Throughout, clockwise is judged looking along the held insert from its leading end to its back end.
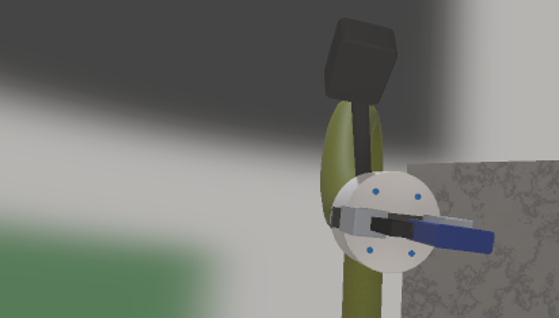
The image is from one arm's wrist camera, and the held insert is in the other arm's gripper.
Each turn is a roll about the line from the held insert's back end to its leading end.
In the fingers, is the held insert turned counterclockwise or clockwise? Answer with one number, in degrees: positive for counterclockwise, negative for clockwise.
-2
